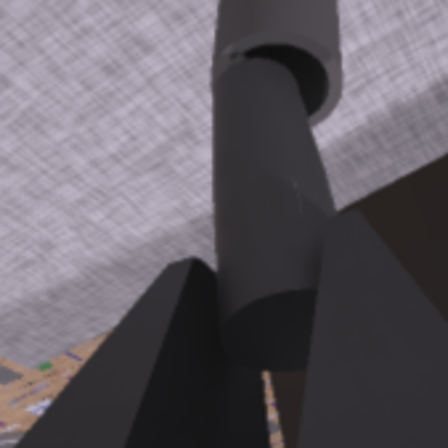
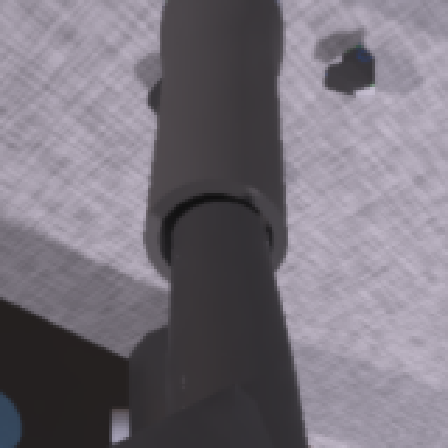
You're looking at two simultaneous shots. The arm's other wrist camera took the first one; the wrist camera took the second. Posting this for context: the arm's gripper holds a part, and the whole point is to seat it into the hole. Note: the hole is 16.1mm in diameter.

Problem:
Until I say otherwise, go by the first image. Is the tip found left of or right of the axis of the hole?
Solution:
Left
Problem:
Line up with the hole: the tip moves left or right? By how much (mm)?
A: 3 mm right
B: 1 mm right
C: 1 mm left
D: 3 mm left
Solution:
A
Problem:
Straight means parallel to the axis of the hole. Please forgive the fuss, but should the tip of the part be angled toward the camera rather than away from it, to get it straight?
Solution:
Yes
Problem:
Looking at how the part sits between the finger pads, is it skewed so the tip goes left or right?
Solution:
Left
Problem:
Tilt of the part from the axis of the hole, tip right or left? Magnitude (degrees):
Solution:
7.3° left
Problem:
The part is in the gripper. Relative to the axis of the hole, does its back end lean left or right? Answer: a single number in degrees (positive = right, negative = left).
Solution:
7.3
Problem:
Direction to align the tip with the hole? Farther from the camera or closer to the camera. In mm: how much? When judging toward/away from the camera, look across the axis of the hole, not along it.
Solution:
1 mm farther
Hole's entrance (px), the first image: (276, 86)
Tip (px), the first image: (255, 94)
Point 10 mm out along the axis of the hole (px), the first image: (276, 132)
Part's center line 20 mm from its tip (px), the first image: (270, 188)
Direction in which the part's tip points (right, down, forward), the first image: [-0.13, -0.75, 0.65]
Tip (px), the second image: (219, 238)
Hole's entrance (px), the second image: (215, 242)
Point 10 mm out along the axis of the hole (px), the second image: (214, 291)
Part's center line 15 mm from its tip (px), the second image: (226, 325)
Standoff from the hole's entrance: 3 mm
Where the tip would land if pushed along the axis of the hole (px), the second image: (219, 223)
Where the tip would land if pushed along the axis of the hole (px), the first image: (256, 80)
